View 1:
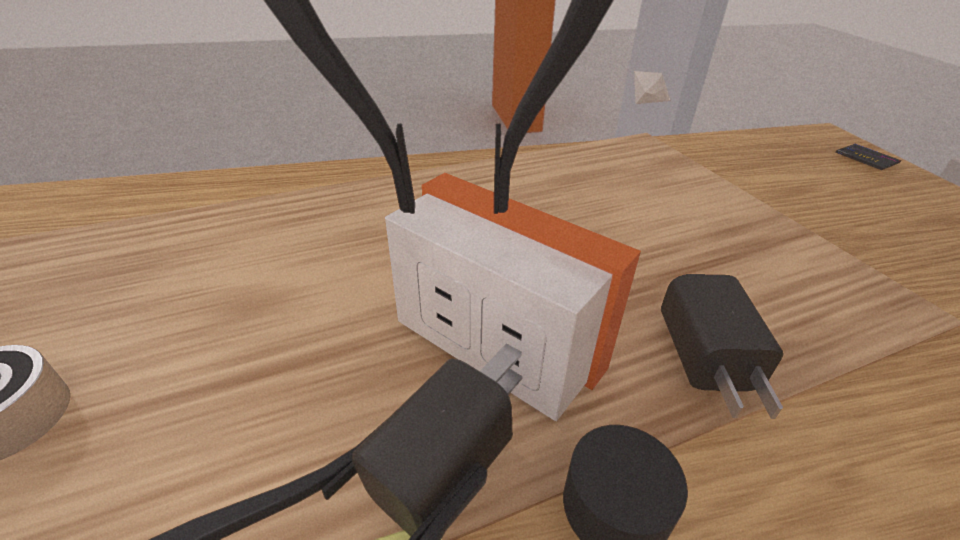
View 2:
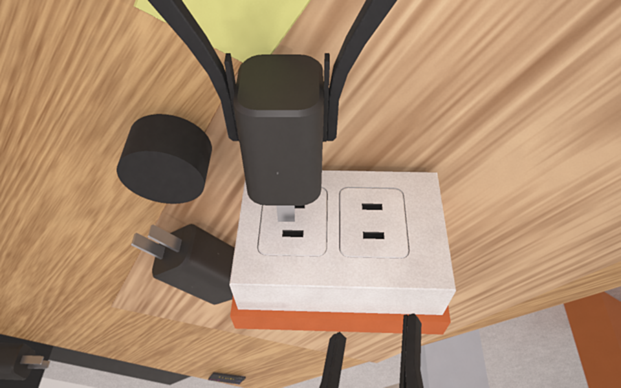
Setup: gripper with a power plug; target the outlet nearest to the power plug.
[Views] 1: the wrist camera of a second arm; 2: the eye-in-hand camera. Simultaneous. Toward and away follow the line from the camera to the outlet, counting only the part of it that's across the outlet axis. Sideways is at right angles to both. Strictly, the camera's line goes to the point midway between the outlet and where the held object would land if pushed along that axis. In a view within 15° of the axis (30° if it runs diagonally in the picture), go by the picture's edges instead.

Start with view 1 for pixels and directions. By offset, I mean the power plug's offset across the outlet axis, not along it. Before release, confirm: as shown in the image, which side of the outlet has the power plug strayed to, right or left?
Right
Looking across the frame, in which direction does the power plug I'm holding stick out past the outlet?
To the right.
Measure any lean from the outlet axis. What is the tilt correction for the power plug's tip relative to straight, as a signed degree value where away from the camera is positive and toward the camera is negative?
+4°
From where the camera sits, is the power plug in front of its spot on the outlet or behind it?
behind
